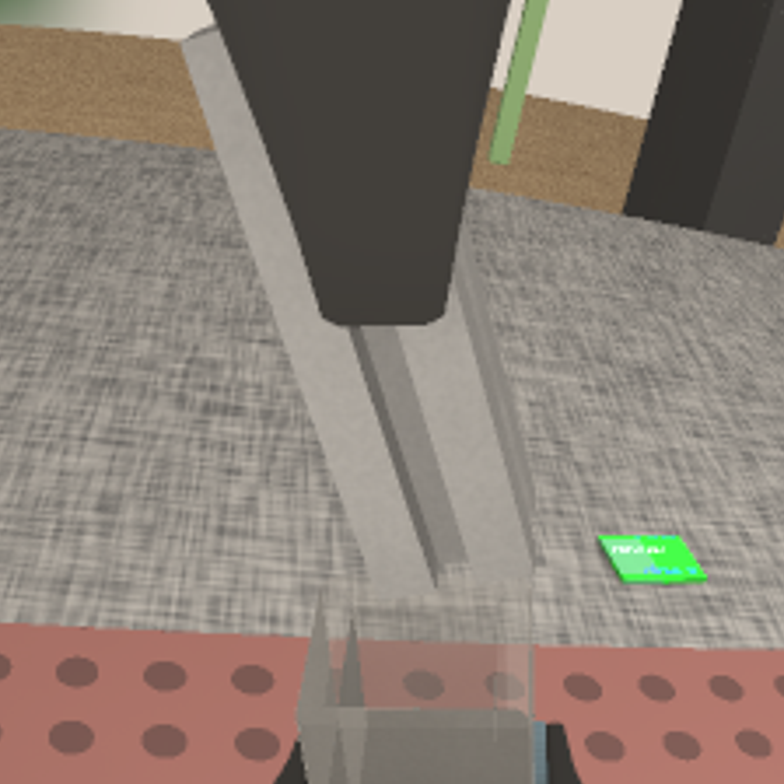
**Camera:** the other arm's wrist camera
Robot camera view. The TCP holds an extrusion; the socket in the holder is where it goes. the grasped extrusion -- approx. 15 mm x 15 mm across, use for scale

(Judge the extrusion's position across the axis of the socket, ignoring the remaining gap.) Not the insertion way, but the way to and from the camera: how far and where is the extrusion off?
2 mm too far from the camera
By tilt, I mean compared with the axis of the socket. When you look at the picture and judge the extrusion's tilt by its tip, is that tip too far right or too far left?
The tip is too far right.
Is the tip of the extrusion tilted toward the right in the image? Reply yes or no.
yes
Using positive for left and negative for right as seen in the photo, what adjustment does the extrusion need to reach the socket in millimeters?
+5 mm
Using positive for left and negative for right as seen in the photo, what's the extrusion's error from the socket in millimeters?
-5 mm
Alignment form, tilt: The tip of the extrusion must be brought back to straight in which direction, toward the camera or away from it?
The tip must be brought back 2° away from the camera.
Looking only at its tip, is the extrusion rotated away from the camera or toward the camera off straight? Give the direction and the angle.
Toward the camera, 2°
